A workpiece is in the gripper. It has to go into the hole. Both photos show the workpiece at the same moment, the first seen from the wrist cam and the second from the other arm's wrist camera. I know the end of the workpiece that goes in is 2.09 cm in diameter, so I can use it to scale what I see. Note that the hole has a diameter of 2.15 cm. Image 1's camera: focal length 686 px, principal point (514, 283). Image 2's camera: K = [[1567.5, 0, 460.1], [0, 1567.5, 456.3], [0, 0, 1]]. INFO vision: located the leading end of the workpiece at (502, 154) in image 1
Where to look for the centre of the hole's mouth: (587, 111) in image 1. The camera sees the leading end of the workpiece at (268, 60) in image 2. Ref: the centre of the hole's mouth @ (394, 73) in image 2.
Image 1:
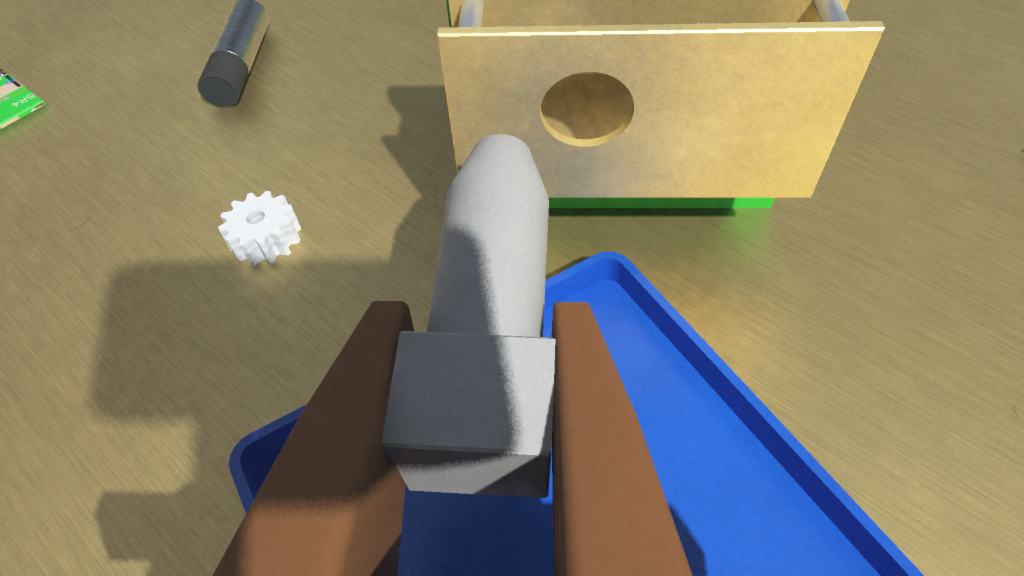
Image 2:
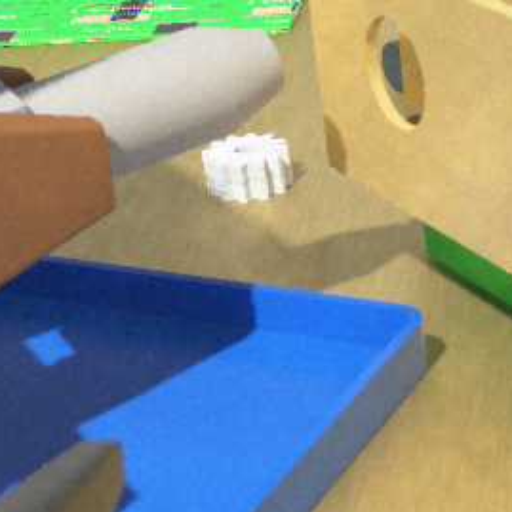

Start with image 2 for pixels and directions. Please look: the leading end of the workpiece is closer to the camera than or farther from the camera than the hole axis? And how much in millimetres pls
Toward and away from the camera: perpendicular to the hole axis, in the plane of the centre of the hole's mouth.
17 mm farther
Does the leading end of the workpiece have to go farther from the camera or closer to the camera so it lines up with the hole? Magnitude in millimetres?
17 mm closer
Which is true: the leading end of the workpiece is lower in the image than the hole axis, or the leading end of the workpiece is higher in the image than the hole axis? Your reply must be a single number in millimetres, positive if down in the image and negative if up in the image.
-9
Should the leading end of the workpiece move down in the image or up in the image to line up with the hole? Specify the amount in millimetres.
9 mm down
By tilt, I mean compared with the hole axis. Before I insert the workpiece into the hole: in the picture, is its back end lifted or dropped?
Dropped
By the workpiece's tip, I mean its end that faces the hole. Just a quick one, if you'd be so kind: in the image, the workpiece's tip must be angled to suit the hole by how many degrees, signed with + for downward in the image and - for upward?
+4.4°
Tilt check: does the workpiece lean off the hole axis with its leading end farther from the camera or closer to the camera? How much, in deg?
3.5 deg closer
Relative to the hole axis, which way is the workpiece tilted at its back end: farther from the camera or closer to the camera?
farther
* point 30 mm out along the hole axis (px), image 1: (591, 206)
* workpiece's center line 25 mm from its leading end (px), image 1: (493, 250)
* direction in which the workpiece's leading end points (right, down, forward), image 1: [0.06, -0.85, 0.52]
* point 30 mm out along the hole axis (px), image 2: (253, 114)
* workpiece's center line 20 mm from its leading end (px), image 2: (174, 94)
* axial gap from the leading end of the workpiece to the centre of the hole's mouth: 17 mm
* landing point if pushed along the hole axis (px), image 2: (343, 39)
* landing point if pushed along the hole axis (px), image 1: (505, 104)
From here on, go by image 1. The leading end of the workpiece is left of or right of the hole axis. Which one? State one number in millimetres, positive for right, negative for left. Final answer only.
-19
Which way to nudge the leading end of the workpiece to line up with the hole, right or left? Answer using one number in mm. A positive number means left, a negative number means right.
-19
